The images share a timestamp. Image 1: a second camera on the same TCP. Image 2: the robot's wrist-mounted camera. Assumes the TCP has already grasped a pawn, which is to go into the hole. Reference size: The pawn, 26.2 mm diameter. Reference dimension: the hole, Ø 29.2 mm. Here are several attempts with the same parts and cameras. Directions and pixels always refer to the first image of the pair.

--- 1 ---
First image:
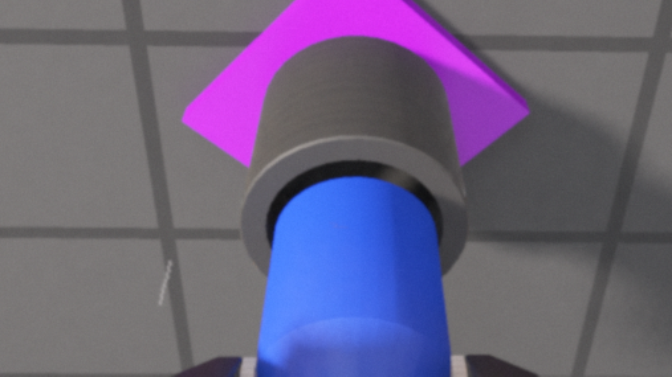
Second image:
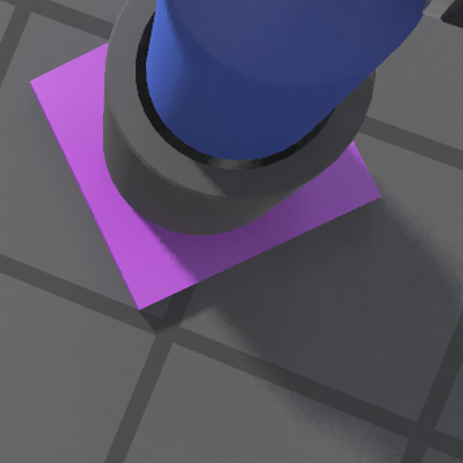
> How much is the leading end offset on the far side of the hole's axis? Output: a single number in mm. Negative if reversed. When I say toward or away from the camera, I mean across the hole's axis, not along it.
0.6
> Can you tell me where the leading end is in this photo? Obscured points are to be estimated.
[355, 238]
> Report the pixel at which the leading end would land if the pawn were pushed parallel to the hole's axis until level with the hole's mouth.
[355, 232]
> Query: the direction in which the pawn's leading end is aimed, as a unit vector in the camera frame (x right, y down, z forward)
[-0.01, -0.49, 0.87]
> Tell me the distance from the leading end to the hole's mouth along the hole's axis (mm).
1.2

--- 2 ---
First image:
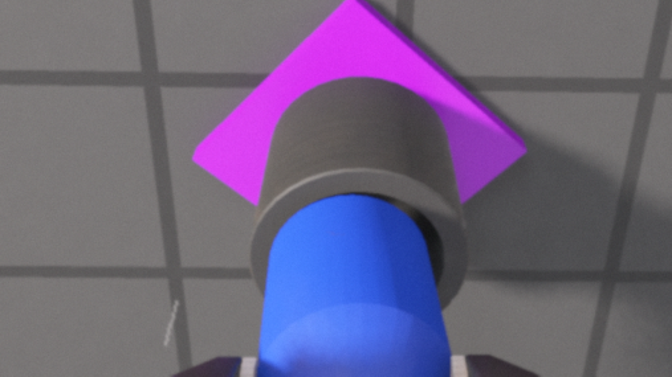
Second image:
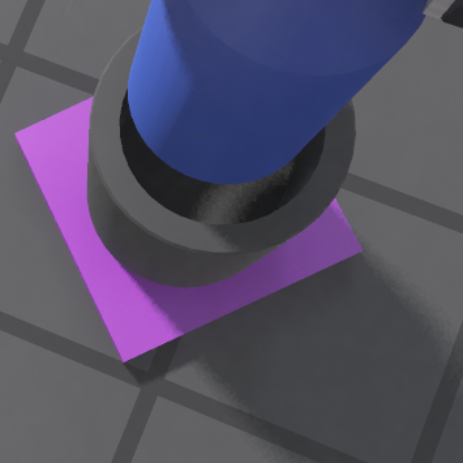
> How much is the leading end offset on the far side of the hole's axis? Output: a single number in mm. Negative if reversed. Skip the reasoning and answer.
-2.3
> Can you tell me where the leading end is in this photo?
[349, 263]
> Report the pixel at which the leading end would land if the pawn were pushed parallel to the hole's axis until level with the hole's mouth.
[349, 250]
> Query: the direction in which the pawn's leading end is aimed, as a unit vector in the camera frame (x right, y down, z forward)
[-0.06, -0.31, 0.95]
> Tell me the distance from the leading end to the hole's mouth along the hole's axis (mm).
3.0

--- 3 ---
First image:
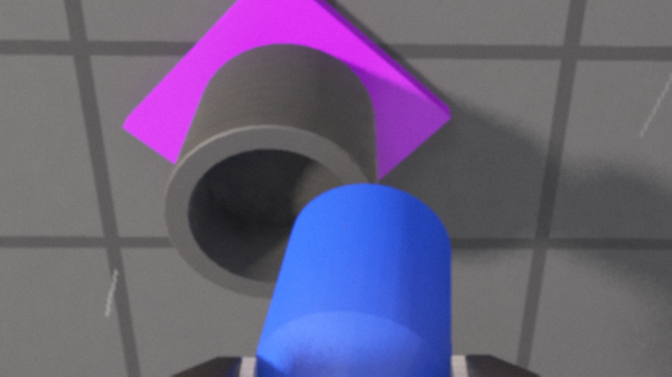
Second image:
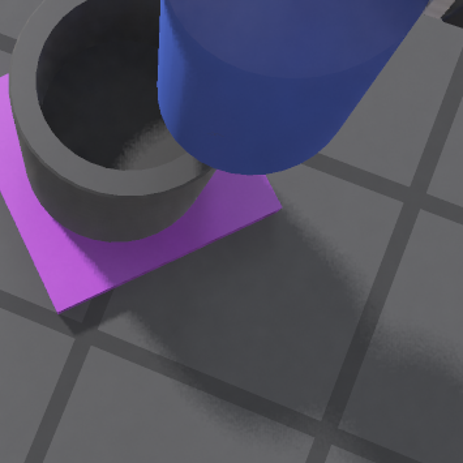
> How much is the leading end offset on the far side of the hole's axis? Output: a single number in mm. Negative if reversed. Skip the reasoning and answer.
-2.1
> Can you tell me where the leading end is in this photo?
[370, 248]
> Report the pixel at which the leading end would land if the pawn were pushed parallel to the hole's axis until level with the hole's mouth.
[369, 214]
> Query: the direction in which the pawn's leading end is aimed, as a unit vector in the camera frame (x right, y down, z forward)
[0.10, -0.42, 0.90]
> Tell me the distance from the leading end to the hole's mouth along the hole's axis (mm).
8.6

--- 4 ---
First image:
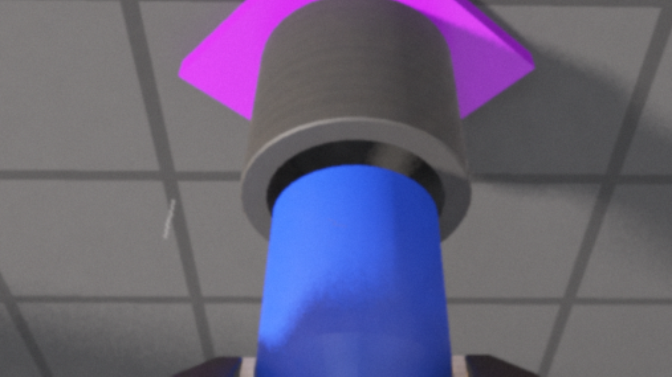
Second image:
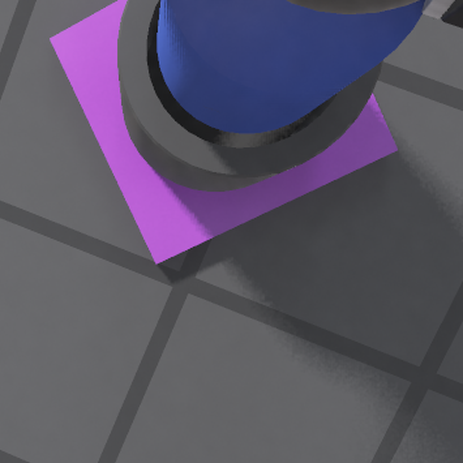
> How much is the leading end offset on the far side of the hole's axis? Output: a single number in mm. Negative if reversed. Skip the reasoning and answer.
0.1
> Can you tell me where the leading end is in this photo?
[355, 218]
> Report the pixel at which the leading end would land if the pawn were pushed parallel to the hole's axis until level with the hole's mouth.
[355, 201]
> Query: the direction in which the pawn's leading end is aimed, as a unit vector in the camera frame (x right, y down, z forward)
[-0.01, -0.63, 0.78]
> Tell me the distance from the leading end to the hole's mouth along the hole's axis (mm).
3.3
